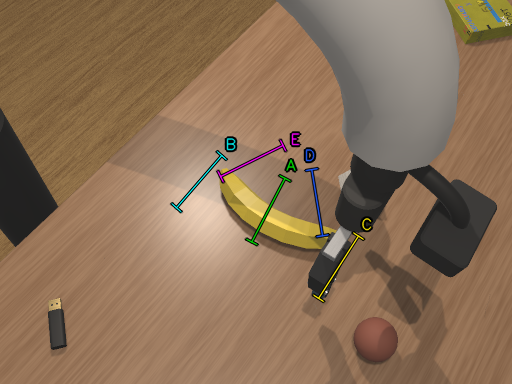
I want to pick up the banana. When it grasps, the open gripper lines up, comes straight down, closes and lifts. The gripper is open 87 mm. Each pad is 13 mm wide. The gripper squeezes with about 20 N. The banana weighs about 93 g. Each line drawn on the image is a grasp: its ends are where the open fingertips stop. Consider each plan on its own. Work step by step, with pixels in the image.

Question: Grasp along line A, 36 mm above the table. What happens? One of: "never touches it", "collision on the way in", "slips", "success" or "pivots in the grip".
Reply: Open fingertips: [251, 241] and [284, 178]
Way in: clear.
Between the pads: nothing. They close 7 mm short of it.
Answer: never touches it

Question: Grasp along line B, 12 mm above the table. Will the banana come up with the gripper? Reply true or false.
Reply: Open fingertips: [176, 207] and [221, 155]
Way in: clear.
Between the pads: nothing. They close 7 mm to the side of it.
Answer: false
